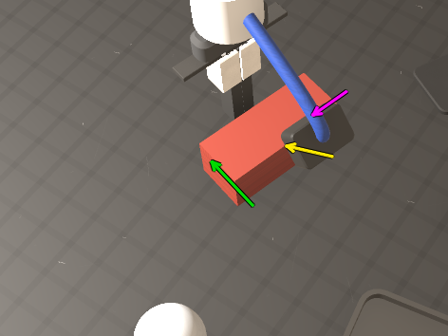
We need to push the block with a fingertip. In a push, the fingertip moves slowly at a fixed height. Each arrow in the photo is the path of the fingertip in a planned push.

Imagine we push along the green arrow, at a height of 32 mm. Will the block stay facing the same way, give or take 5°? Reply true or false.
false
